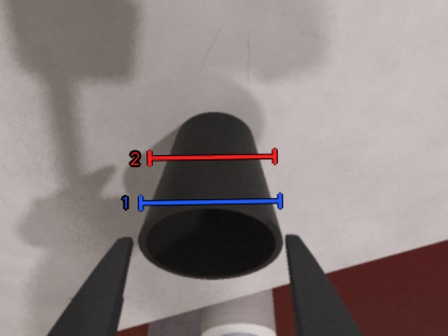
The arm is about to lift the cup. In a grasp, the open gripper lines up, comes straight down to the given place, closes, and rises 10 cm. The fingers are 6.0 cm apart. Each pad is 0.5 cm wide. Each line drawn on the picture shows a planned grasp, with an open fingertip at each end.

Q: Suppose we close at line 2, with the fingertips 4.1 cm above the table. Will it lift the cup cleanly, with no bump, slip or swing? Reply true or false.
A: false
